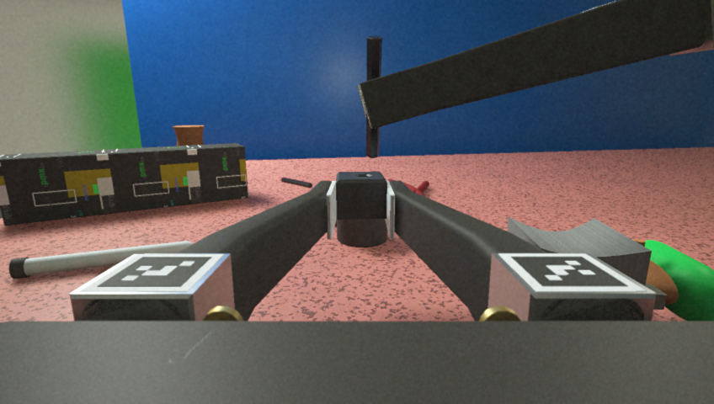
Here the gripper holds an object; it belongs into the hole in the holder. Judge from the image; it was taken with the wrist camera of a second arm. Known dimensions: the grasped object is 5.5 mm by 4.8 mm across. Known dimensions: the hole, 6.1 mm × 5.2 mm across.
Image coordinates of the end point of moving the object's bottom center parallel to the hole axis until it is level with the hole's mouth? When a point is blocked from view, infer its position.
(372, 175)
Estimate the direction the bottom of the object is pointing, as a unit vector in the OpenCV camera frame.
[0.01, 0.83, 0.55]
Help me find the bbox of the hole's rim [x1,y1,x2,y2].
[356, 174, 370, 176]
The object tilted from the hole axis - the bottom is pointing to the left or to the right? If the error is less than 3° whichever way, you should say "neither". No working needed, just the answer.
neither
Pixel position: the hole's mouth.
(363, 175)
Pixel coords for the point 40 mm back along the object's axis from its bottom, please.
(374, 54)
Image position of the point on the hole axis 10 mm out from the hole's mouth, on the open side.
(363, 151)
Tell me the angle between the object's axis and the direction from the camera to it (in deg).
63°
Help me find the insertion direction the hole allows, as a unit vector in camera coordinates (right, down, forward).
[0.00, 0.97, 0.24]
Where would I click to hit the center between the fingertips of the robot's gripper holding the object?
(364, 106)
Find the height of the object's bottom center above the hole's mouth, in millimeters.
8.0 mm
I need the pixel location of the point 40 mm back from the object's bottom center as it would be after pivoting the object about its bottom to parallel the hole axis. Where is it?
(373, 52)
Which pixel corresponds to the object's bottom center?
(372, 155)
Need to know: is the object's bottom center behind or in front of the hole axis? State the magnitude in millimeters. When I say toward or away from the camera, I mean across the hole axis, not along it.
Can't tell exactly from this view: probably between 8.0 mm in front and 2.0 mm behind. I'd look again from closer, or from another side.
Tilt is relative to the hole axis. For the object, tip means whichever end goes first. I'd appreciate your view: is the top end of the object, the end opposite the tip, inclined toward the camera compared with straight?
Yes
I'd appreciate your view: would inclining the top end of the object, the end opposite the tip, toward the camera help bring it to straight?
No
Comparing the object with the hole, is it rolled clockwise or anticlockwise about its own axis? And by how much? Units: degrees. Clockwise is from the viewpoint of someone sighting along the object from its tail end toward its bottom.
Hard to tell from this view: probably between 6° clockwise and 30° anticlockwise. I'd look again from closer, or from another side.
